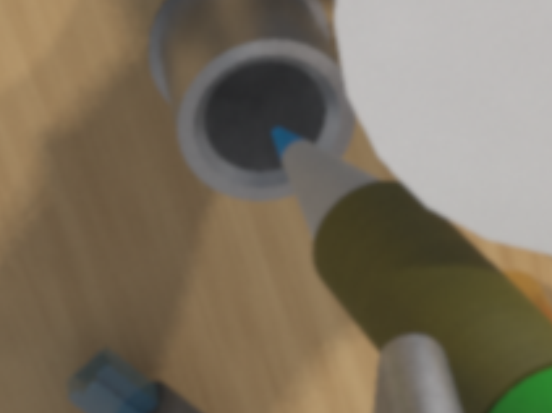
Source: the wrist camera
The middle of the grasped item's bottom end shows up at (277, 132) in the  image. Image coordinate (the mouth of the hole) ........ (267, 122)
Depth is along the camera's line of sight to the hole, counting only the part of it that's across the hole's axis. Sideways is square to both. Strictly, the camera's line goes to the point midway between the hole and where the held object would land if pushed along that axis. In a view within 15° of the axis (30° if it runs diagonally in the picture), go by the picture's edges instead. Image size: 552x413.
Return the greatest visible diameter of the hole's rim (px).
125

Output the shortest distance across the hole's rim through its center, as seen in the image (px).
109

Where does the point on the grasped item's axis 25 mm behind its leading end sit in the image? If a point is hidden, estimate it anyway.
(340, 203)

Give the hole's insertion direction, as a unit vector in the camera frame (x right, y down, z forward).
[-0.09, -0.46, 0.88]

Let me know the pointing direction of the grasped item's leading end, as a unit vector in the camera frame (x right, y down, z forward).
[-0.30, -0.43, 0.85]

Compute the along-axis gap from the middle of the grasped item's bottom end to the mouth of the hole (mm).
7.2

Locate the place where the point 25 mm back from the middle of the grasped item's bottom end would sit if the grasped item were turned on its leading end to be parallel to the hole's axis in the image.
(306, 209)

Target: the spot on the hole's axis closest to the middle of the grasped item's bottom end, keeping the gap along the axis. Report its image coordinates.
(274, 142)

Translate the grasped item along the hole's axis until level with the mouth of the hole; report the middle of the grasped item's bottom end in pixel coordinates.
(270, 113)

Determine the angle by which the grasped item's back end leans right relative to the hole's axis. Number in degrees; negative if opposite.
+12

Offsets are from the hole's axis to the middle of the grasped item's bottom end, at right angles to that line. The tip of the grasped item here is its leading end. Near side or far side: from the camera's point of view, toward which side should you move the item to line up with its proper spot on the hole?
Far side

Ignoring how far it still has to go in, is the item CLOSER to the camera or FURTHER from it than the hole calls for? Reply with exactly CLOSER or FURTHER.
CLOSER
